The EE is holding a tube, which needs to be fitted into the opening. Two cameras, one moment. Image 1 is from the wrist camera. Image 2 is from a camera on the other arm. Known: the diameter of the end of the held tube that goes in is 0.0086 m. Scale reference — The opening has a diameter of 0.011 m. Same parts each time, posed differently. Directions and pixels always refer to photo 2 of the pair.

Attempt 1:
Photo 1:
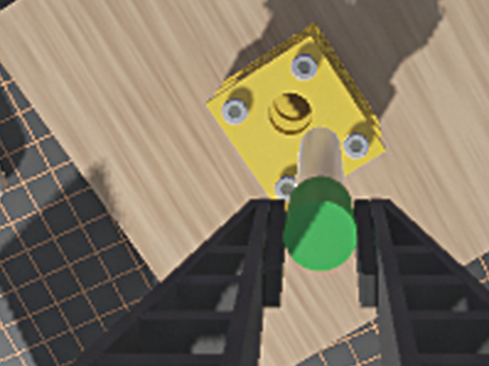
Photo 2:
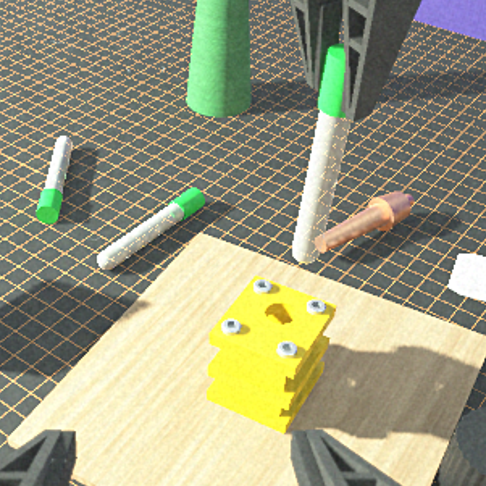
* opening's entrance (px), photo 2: [280, 313]
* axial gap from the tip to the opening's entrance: 29.8 mm

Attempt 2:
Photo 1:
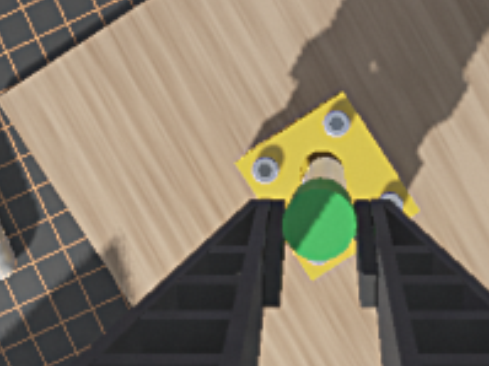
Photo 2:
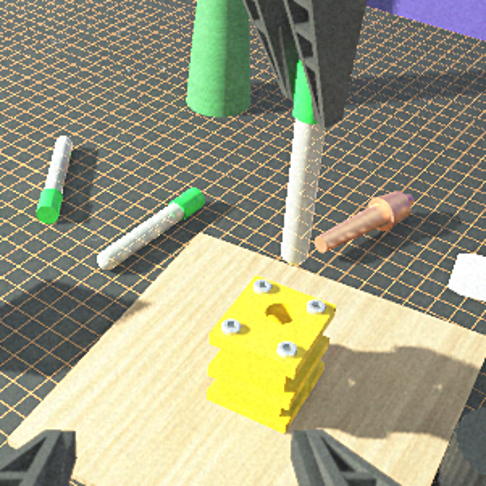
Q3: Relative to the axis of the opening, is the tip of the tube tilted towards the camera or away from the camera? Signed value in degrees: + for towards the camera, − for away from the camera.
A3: 1
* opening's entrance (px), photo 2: [280, 313]
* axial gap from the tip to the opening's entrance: 23.0 mm

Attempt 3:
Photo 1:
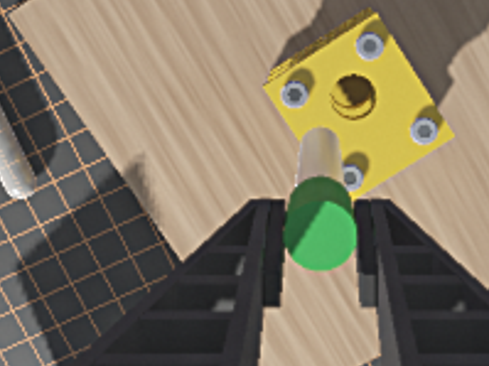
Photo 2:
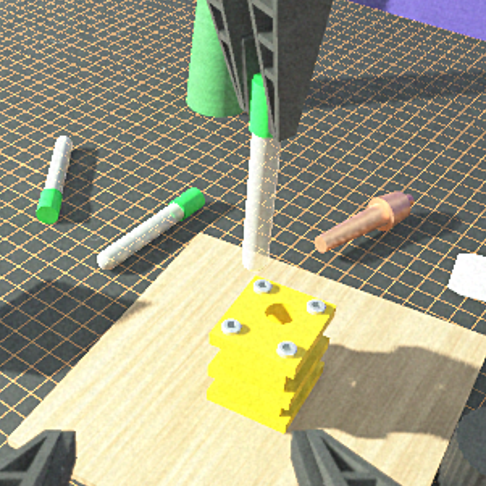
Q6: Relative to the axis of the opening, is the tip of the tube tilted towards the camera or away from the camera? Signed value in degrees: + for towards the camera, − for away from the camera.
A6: 0
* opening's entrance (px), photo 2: [280, 313]
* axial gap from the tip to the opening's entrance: 17.0 mm
